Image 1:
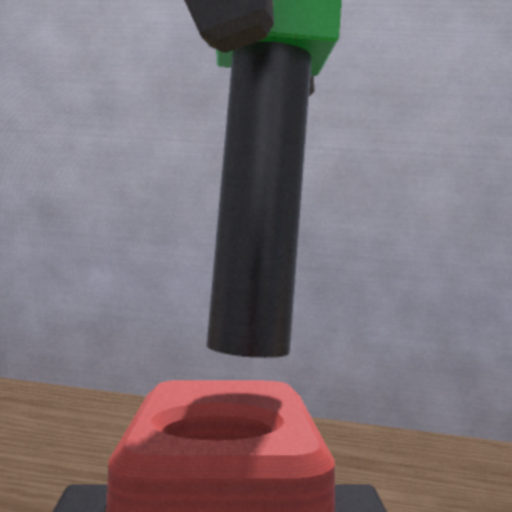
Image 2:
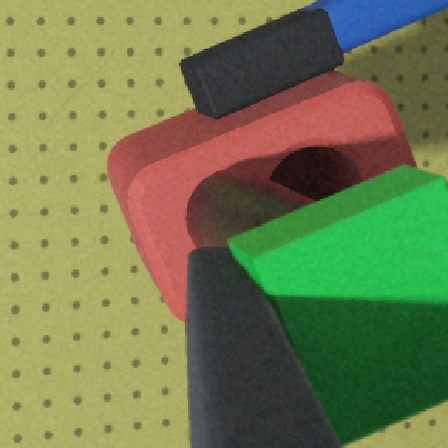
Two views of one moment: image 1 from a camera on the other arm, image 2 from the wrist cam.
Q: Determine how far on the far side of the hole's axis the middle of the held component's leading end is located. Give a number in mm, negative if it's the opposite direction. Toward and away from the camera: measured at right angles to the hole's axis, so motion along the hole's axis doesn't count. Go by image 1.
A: 14.6
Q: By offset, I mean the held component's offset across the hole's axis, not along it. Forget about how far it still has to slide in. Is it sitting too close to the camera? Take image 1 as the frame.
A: No
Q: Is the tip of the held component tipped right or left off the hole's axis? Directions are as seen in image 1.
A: Left
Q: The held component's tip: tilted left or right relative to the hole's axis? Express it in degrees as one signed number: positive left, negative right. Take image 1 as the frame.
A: 4
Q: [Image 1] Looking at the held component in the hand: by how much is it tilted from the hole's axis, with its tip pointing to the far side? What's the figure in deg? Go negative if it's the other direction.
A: 2
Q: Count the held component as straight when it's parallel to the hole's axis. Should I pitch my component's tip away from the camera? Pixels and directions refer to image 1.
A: No.
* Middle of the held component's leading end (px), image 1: (248, 348)
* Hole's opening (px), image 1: (217, 419)
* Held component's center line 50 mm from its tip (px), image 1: (271, 64)
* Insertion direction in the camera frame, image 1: [-0.01, 0.99, -0.14]
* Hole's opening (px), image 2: (318, 197)
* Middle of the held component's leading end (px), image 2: (233, 216)
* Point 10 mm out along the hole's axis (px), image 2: (338, 212)
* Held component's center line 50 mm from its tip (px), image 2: (344, 286)
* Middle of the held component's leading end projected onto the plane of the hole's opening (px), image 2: (222, 205)
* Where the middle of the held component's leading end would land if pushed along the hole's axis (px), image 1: (247, 395)
